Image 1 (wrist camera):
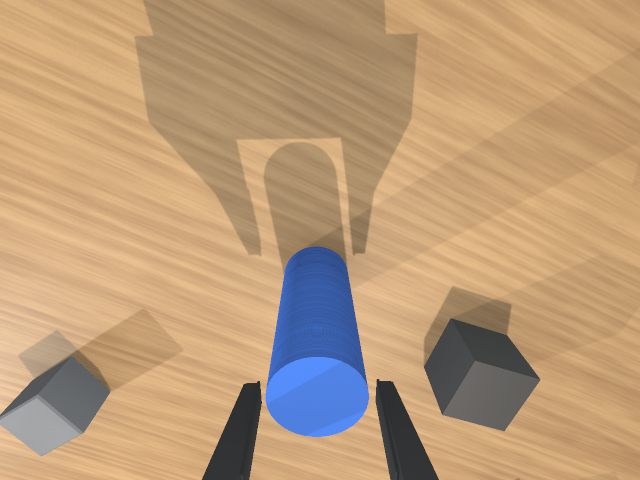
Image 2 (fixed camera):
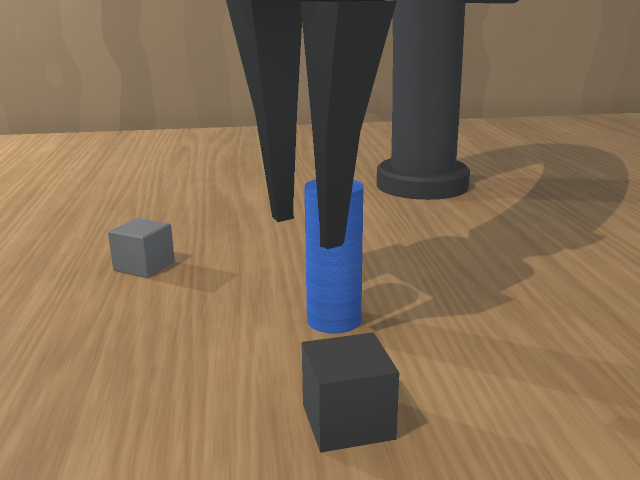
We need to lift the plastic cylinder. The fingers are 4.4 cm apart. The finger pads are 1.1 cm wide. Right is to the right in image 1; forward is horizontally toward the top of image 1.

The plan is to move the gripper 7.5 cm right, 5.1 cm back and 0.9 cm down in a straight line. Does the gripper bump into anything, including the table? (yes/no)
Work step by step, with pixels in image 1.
Path of the gripper's tip: [318, 390] to [483, 463]
Height above the table: 6.0 cm to 5.1 cm
Nothing is in the way.
Answer: no
